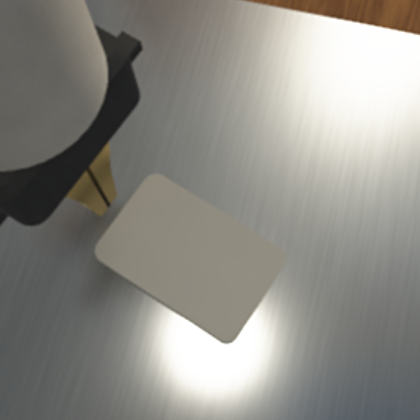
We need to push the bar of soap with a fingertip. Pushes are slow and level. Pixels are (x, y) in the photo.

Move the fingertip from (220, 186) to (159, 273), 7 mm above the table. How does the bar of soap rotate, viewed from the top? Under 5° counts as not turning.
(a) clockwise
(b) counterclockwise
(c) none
b
